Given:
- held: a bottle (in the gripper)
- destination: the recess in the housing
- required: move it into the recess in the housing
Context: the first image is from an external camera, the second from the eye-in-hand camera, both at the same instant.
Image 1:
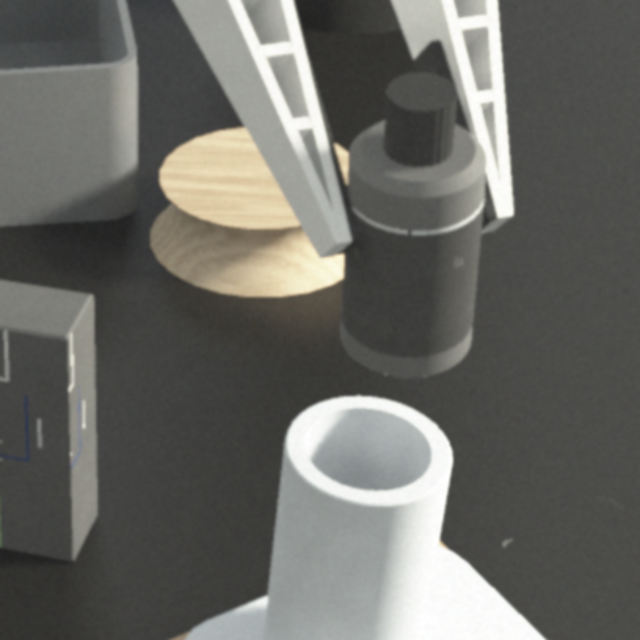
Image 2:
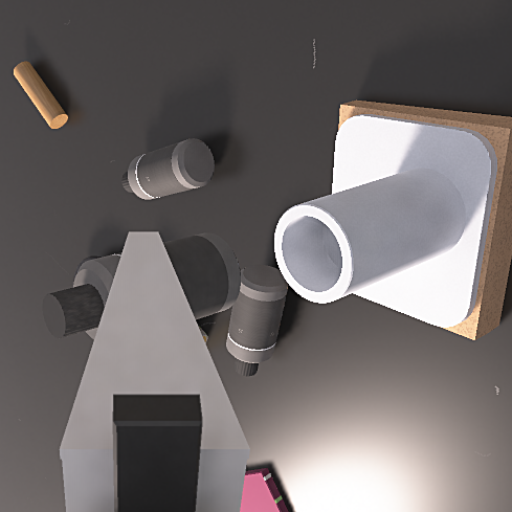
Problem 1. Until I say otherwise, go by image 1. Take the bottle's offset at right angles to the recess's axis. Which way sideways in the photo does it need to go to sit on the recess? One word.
left
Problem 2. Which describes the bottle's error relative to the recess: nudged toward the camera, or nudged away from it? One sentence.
It's nudged toward the camera.
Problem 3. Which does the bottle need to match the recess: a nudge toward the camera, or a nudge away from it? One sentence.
It needs a nudge away from the camera.
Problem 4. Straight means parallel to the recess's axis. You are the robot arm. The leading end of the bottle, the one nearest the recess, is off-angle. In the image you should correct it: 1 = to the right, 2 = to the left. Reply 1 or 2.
2
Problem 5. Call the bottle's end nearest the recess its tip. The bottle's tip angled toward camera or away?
away
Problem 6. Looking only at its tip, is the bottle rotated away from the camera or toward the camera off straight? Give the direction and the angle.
Away from the camera, 2°
